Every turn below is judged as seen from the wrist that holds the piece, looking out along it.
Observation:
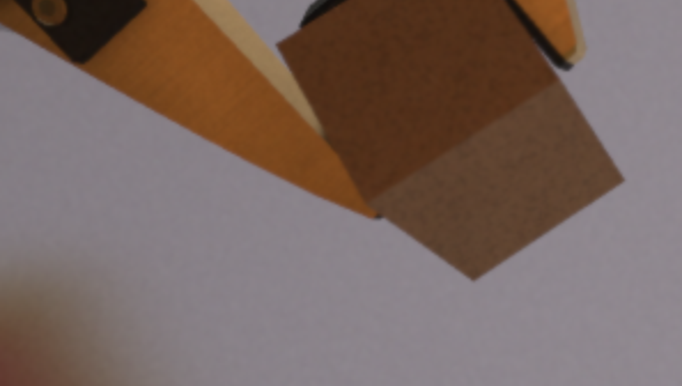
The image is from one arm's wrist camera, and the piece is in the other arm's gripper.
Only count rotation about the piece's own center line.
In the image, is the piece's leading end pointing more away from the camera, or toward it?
Toward

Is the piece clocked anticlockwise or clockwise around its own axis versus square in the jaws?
Anticlockwise

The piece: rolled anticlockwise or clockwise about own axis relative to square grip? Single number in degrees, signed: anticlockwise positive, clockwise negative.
11.6
